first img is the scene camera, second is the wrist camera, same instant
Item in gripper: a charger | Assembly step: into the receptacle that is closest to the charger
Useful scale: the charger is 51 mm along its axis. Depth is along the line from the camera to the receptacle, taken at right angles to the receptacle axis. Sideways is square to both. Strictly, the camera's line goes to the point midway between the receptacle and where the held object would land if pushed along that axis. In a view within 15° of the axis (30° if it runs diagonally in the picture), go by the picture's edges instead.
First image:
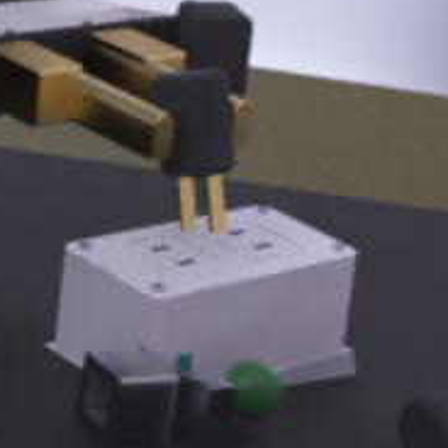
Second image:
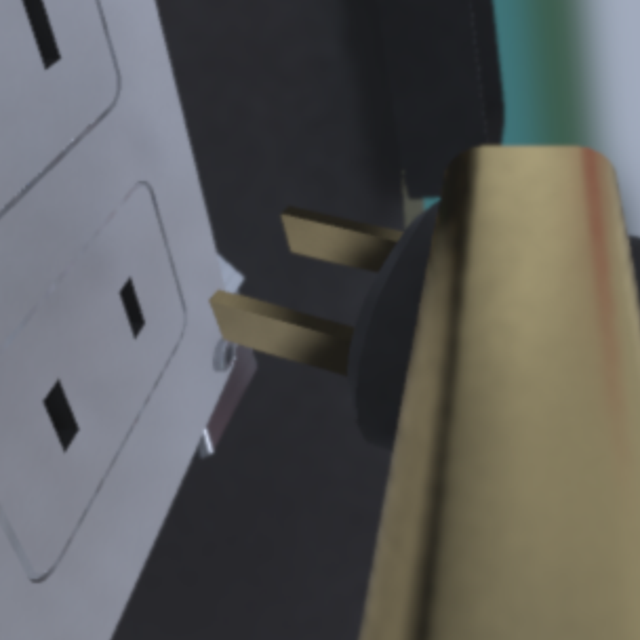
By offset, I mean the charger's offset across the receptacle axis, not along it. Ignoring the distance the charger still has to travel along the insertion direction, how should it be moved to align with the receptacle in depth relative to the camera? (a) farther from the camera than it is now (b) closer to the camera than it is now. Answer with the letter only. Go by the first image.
a
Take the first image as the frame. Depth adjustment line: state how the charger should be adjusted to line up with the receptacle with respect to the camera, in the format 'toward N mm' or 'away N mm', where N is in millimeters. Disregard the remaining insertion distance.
away 6.8 mm
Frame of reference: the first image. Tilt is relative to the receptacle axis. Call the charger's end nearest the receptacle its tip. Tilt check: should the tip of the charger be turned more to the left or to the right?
left
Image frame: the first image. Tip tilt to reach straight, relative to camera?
12° away from the camera.
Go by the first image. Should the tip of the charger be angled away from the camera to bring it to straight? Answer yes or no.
yes
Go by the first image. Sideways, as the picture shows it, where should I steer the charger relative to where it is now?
Further left
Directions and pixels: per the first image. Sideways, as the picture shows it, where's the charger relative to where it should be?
Too far right
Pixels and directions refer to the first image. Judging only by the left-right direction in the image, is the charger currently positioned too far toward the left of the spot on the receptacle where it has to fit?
No
